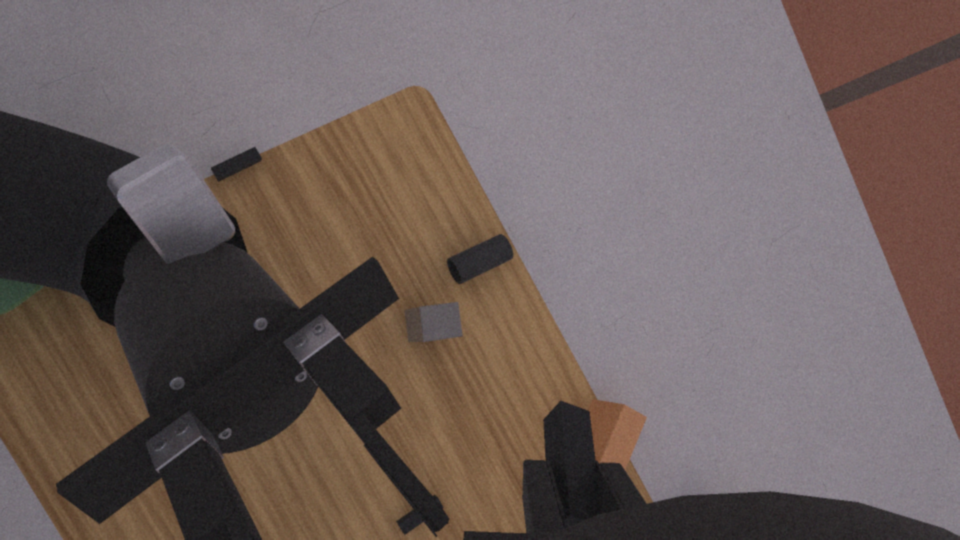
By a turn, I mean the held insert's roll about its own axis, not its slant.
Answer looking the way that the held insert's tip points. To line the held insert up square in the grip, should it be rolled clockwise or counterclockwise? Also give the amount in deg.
counterclockwise, 27°
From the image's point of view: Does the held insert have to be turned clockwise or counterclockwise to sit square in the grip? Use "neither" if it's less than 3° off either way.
counterclockwise
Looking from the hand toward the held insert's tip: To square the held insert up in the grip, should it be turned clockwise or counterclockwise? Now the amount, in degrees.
counterclockwise, 27°
